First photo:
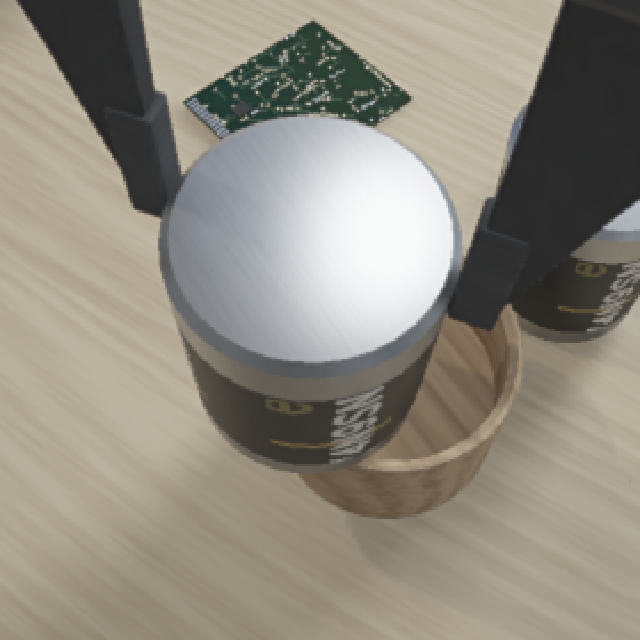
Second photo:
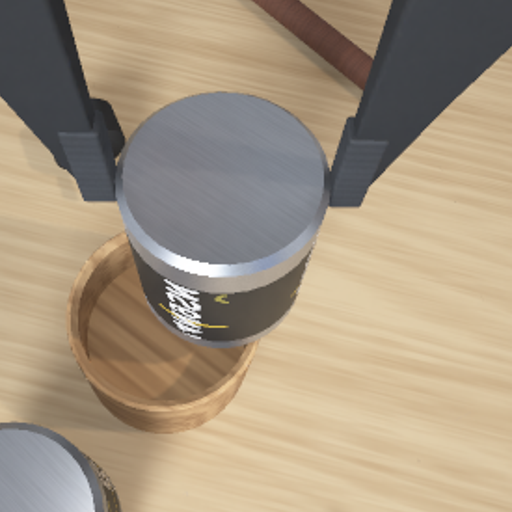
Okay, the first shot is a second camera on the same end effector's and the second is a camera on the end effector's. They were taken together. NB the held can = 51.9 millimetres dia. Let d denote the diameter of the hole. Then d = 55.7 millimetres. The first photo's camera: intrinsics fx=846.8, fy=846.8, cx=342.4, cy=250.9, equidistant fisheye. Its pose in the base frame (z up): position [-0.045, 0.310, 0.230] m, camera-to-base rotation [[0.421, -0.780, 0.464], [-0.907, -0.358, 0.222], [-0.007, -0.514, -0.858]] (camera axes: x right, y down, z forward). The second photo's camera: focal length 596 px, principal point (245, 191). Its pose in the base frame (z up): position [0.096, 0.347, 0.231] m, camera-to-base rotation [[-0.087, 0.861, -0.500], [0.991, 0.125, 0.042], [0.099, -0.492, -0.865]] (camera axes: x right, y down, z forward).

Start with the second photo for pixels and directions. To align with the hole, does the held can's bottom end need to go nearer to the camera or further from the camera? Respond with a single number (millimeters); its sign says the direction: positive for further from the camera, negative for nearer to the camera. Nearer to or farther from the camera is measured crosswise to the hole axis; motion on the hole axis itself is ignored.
-13.2
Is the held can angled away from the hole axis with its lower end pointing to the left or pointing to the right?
right
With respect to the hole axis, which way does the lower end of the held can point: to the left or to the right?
right
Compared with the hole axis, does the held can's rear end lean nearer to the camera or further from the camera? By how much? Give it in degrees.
0 degrees
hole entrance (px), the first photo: (394, 346)
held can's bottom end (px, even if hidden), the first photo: (307, 368)
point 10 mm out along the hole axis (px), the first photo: (396, 327)
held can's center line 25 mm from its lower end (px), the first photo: (308, 323)
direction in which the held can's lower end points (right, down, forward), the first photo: [-0.04, 0.50, 0.87]
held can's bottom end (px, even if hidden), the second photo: (221, 271)
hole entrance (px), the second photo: (166, 308)
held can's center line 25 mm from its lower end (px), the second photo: (222, 238)
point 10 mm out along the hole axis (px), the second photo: (166, 297)
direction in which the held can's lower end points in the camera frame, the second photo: [-0.04, 0.50, 0.87]
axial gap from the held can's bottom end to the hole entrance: 1.5 mm
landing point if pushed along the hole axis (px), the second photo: (221, 272)
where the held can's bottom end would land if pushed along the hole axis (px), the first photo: (308, 370)
